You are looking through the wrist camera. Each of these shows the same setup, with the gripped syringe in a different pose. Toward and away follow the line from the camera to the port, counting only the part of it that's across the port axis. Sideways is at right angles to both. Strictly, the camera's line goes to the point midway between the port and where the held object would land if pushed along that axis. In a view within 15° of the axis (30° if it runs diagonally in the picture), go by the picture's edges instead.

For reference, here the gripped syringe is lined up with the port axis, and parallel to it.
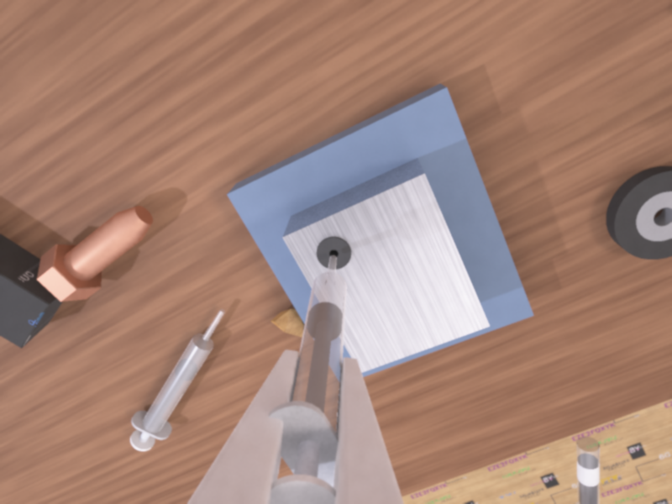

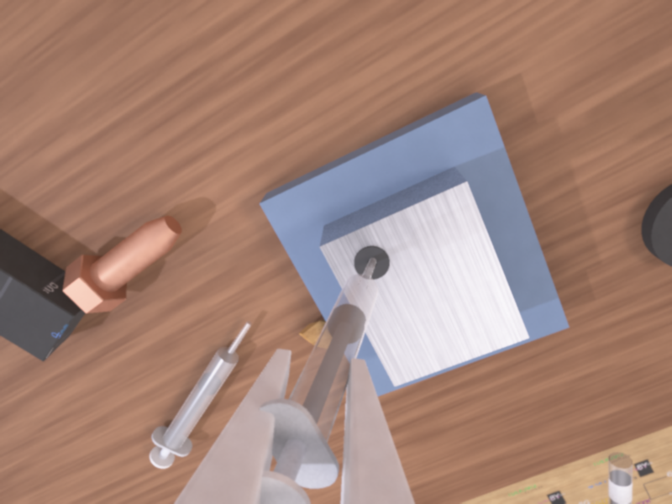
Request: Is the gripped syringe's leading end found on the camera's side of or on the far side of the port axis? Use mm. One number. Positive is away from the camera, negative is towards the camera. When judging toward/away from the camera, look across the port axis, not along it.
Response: -1.8

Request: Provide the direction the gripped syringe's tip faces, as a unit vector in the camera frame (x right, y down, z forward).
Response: [0.24, -0.40, 0.88]

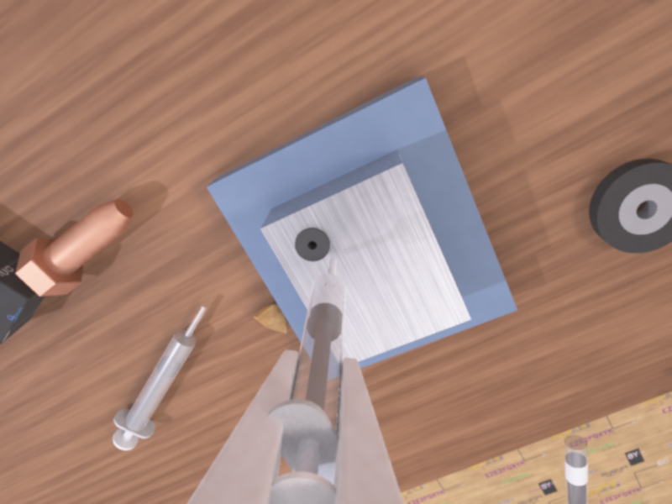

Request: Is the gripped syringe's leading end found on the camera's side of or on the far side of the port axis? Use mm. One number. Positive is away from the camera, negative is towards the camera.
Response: 3.5

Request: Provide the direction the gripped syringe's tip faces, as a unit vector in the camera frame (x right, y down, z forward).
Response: [0.05, -0.40, 0.92]

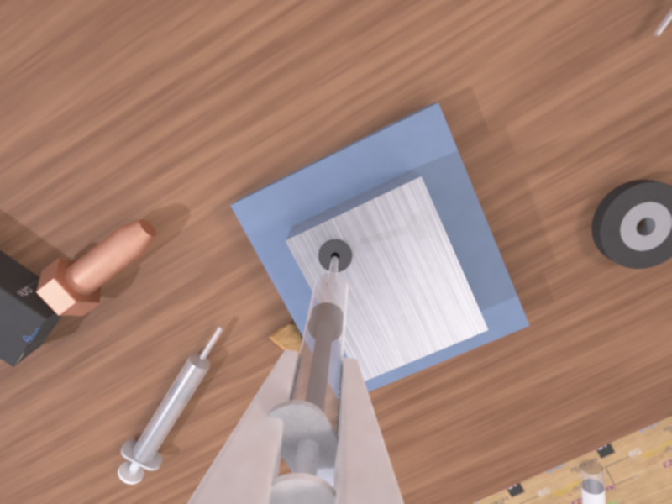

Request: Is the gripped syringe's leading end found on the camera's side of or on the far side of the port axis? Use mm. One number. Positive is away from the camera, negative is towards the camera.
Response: -1.7

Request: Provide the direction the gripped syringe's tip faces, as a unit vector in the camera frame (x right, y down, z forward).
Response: [0.06, -0.40, 0.91]

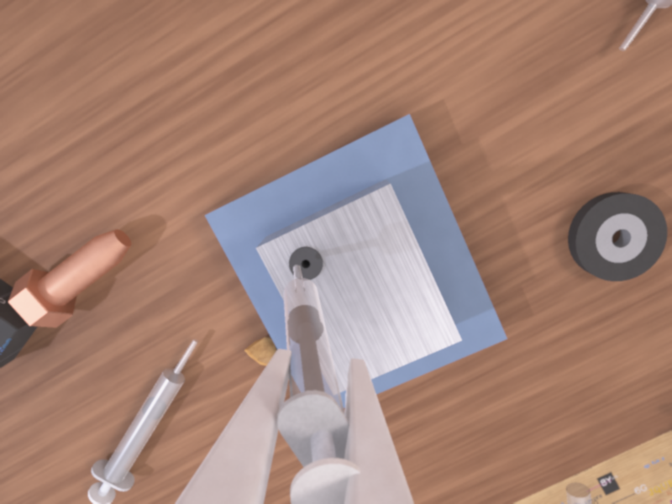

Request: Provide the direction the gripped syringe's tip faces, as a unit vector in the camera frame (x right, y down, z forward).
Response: [-0.13, -0.35, 0.93]

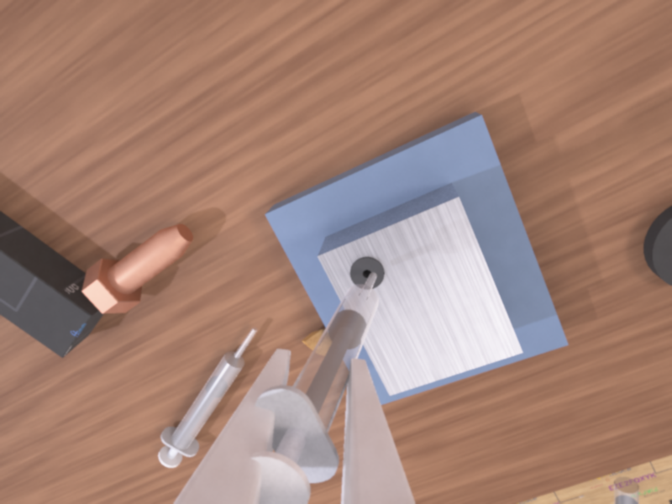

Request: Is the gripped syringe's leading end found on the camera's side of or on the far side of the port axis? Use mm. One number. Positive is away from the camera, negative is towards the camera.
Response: -2.4

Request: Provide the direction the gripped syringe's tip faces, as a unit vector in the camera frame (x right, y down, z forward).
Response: [0.24, -0.31, 0.92]

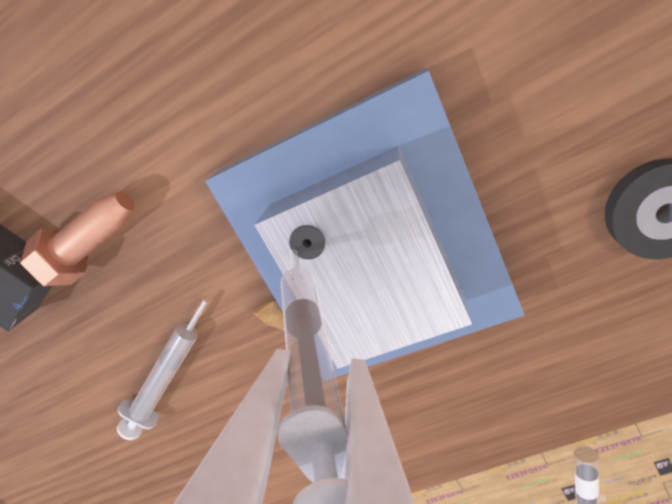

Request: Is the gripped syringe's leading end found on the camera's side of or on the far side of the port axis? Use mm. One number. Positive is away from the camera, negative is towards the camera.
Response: 5.7

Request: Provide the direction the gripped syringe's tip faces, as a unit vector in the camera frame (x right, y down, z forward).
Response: [-0.14, -0.44, 0.89]

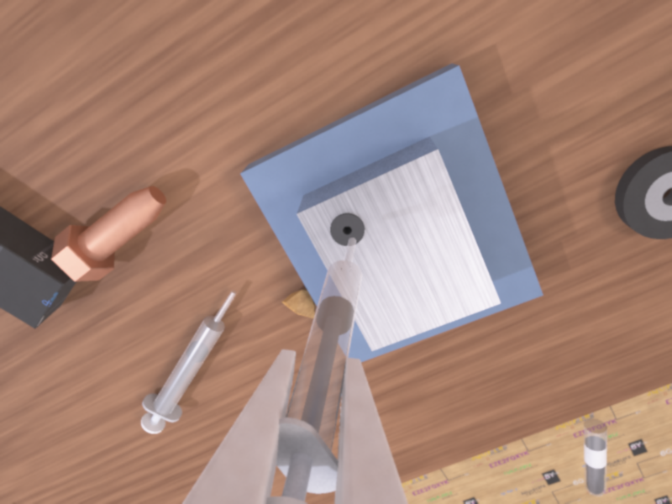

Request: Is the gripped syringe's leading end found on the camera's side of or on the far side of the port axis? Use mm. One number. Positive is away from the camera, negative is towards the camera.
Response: -0.6

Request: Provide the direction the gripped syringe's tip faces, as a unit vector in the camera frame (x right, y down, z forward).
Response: [0.14, -0.52, 0.84]
